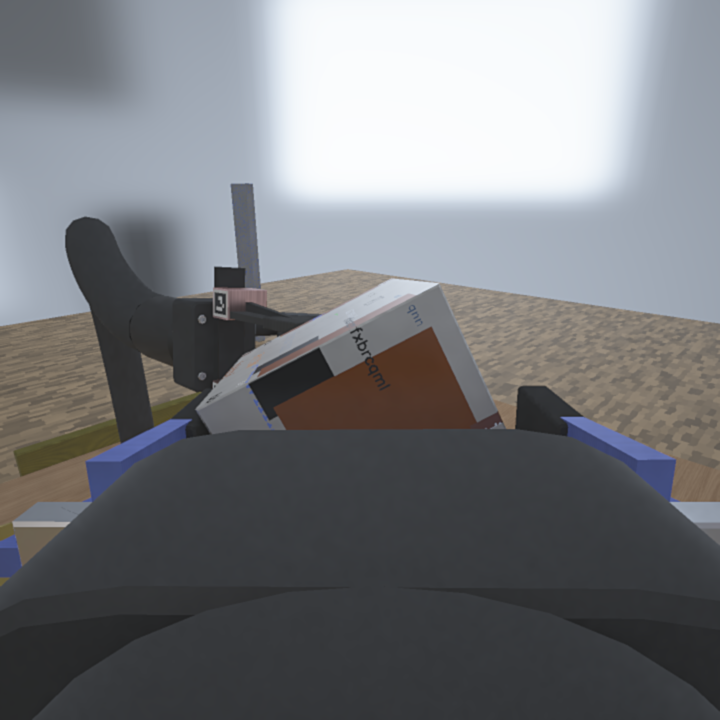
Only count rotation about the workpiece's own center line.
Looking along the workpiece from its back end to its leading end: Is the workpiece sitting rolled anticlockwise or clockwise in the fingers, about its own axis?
Anticlockwise
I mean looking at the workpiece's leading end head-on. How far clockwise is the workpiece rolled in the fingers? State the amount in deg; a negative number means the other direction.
26
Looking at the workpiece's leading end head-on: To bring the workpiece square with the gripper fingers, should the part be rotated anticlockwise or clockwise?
Anticlockwise
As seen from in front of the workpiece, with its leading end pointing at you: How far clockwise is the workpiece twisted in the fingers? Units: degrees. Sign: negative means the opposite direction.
26
